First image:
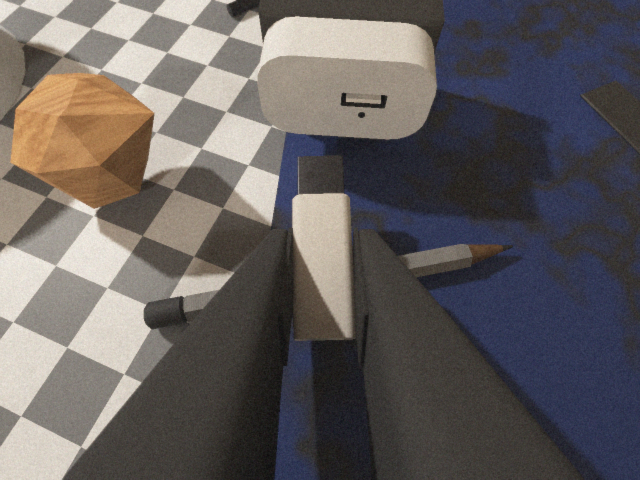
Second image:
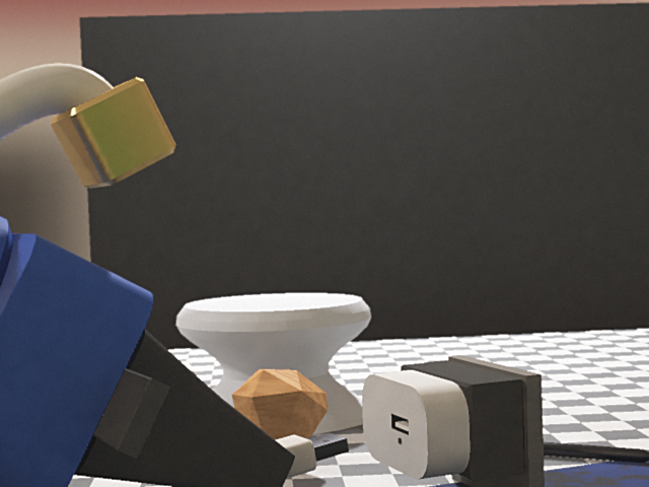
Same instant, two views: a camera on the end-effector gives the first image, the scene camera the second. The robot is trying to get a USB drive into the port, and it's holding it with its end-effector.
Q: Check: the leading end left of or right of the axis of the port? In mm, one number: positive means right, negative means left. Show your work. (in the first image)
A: Leading end at (320, 159), port at (363, 100)
Gap along the axis ≈ 16.1 mm
Pushed straight in, it lands at (324, 113)
Its miss has a component of 38.8 px left
Scale that way ≈ 3.59 px/mm
Offset = 38.8 / 3.59 = 10.8 mm
=> -10.8
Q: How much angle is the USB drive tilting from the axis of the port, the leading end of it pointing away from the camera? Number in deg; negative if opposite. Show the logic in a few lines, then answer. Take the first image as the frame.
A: If it were straight, the USB drive would be seen about 54° from end-on
It's seen about 61° from end-on
Its back end leans 61 - 54 = 7° away from the camera, so its leading end points towards the camera
=> -7
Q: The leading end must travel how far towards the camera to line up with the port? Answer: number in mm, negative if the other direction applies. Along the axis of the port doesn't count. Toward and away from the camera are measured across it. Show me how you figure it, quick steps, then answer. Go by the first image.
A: The first image: leading end at (320, 159), port at (363, 100)
The second image: leading end at (339, 442), port at (399, 424)
Let g be the gap along the axis, d the offset away from the first image's camera, and s the offset to the right in the first image
s ≈ -10.8 mm
In the first image it looks 14.8 mm out along the axis: 0.71 g + 0.7 d + 0.05 s = 14.8
In the second image it looks 3.3 mm across the axis (down is positive): 0.98 d + 0.2 s = 3.3
Solving: g = 16.1 mm, d = 5.6 mm
=> 5.6
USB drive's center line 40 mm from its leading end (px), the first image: (324, 310)
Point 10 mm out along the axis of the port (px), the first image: (362, 129)
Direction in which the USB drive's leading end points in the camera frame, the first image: [-0.03, -0.95, 0.31]
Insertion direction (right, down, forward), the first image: [0.07, -0.90, 0.43]
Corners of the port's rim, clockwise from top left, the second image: (391, 413), (408, 419), (408, 435), (391, 428)
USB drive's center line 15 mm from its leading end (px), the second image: (297, 454)
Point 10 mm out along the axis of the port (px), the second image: (370, 427)
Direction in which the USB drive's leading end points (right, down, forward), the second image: [0.88, -0.18, 0.45]
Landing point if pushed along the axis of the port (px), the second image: (385, 436)
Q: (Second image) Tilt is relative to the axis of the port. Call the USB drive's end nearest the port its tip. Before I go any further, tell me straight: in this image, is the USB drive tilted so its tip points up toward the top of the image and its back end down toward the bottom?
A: Yes
